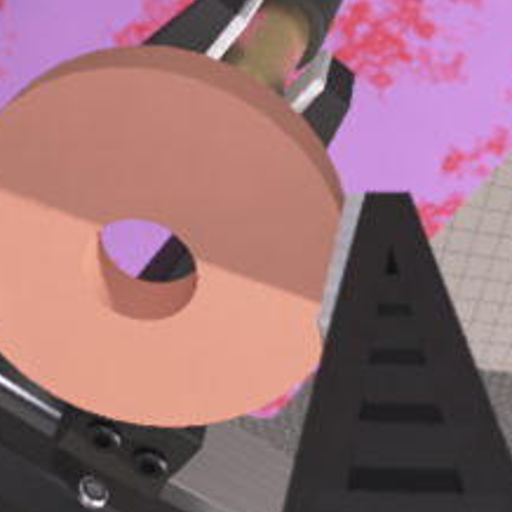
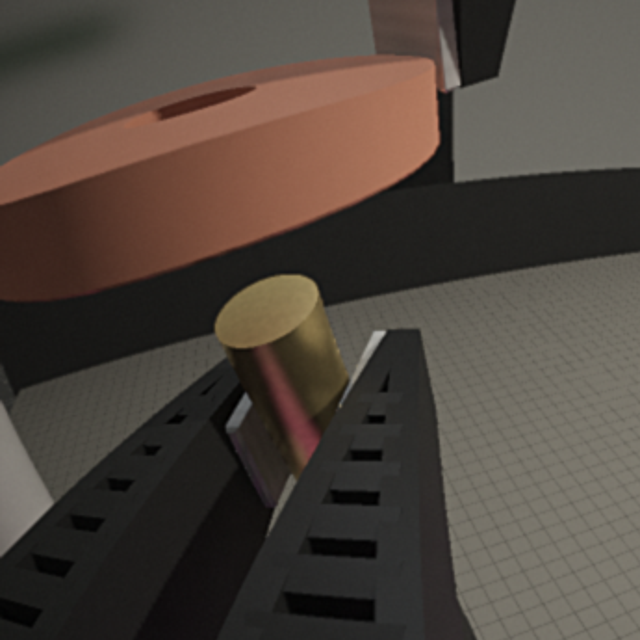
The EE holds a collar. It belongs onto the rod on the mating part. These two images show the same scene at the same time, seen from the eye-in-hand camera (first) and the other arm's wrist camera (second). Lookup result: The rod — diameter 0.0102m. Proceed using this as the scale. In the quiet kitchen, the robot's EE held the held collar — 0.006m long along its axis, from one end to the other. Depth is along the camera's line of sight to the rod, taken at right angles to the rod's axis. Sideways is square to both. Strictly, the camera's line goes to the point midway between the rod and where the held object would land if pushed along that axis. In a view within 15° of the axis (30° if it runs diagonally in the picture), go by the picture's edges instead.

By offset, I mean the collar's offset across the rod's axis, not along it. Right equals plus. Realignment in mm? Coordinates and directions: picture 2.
1.0 mm
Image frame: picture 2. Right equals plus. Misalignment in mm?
-1.0 mm
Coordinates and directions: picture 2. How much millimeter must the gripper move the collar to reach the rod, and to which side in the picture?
1.0 mm to the right
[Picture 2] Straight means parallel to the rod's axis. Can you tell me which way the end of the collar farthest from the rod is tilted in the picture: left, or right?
Right
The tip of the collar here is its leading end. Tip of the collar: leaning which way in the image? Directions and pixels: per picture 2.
Left
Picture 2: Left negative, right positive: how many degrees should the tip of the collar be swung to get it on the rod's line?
7°
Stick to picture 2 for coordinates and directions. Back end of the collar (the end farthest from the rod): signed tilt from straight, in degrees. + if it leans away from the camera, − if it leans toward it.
6°
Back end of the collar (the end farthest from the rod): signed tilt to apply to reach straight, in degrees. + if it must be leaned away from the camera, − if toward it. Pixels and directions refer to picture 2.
-6°
